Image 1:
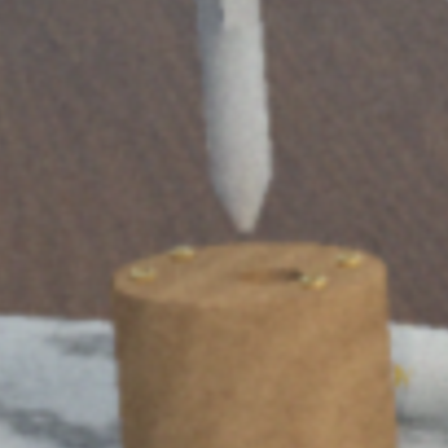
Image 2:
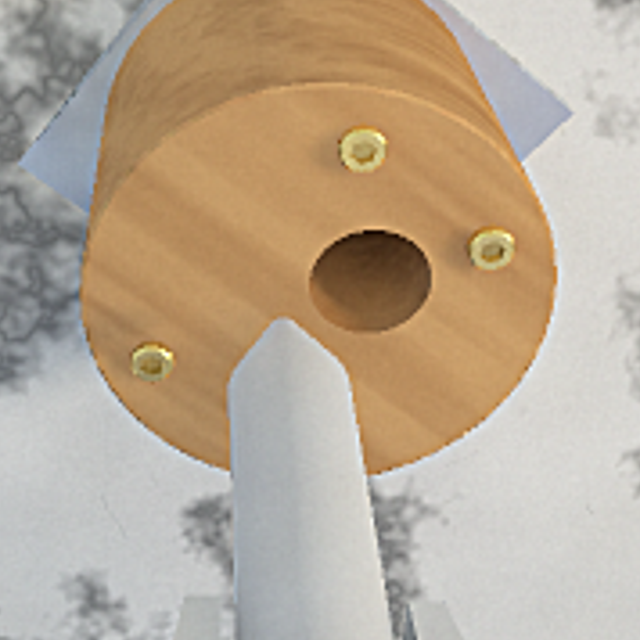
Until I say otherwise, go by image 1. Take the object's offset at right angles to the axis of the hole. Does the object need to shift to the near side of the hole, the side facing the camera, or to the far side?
near

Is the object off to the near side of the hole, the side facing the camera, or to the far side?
far

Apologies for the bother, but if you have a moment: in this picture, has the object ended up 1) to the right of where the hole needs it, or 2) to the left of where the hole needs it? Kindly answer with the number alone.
2

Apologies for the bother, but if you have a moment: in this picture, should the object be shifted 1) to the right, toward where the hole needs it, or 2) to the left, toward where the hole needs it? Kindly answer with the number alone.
1
